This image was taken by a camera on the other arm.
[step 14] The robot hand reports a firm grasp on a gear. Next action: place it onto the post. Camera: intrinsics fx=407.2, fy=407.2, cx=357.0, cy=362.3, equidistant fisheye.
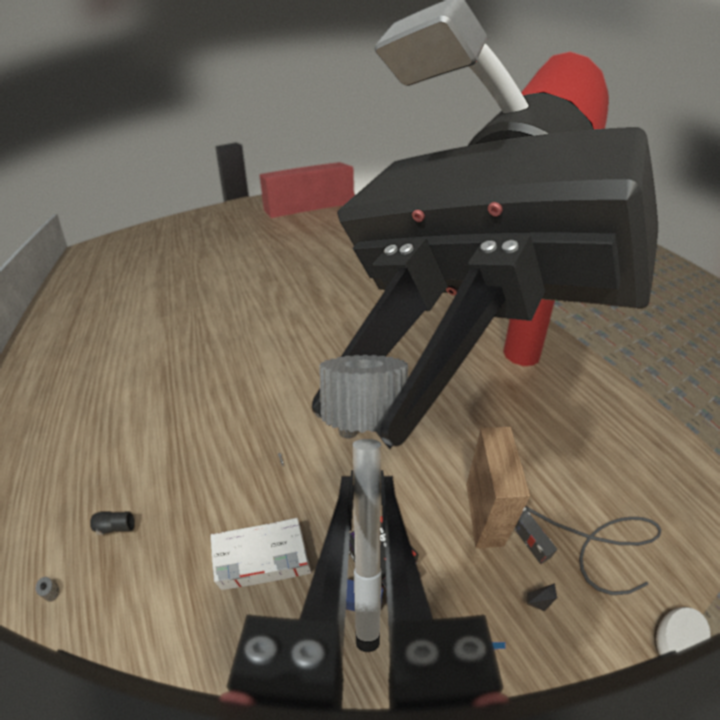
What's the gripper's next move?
It's lined up and straight, so guide it straight on.
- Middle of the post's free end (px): (367, 444)
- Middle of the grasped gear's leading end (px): (364, 416)
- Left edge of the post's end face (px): (352, 444)
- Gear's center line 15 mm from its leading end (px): (363, 368)
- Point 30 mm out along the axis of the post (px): (366, 348)
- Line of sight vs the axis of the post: 66 deg
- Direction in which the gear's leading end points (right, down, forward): [0.01, 0.98, 0.21]
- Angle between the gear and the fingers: 52 deg
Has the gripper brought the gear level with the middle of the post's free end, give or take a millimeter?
No
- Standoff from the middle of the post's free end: 0.90 cm
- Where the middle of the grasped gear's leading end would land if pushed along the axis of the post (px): (364, 443)
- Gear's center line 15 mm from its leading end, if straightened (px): (363, 368)
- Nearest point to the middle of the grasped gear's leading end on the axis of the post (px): (366, 417)
